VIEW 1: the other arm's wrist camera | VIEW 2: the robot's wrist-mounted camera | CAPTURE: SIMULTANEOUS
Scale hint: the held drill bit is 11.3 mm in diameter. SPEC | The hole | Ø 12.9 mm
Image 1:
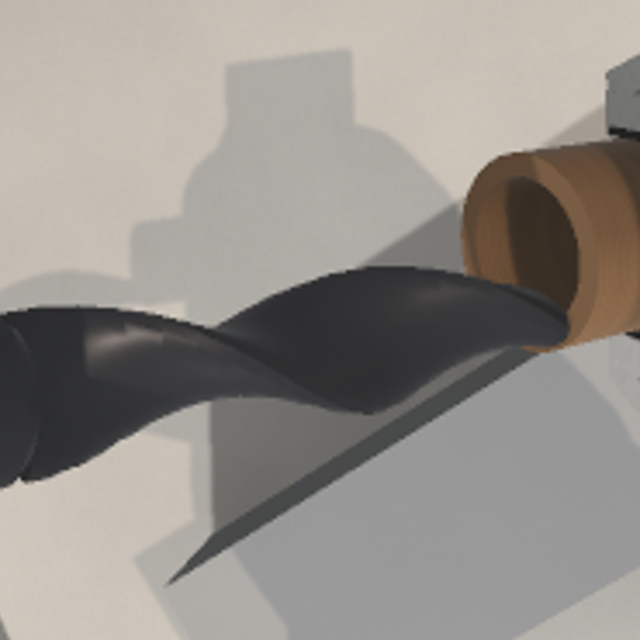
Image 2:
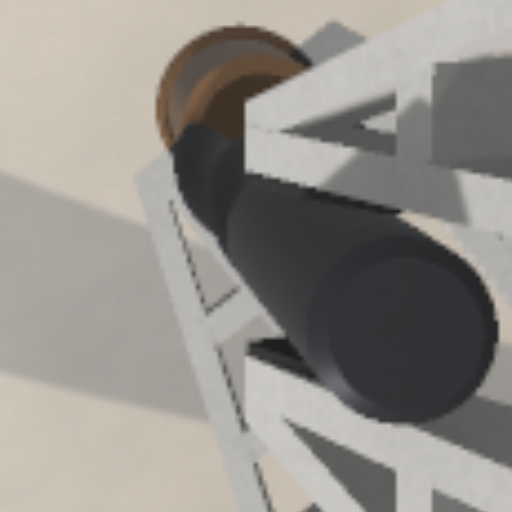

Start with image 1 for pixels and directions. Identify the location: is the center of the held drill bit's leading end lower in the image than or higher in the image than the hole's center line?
Lower
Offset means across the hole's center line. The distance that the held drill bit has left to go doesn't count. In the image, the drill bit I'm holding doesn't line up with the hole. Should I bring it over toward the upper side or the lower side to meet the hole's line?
upper
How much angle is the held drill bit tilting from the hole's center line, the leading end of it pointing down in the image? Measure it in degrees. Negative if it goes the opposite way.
3
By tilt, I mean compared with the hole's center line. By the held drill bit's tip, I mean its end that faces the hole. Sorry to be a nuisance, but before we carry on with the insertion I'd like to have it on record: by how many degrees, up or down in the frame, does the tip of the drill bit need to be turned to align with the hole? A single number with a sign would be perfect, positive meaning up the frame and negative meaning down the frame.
+3°
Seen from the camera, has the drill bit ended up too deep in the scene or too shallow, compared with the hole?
Too deep
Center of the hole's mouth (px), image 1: (525, 251)
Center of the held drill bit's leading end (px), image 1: (522, 315)
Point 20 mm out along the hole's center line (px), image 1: (336, 287)
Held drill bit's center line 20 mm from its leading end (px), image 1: (334, 345)
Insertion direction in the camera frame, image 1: [0.83, -0.04, 0.56]
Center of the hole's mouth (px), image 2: (261, 133)
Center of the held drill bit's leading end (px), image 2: (220, 164)
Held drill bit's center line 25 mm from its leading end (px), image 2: (255, 196)
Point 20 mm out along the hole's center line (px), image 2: (283, 160)
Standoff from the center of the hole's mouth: 0.3 mm
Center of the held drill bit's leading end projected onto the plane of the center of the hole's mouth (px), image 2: (219, 164)
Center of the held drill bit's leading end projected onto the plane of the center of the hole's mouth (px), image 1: (525, 314)
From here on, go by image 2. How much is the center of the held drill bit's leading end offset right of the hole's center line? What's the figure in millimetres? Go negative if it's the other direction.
-4.4
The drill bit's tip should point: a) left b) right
b
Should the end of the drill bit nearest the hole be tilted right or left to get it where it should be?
right
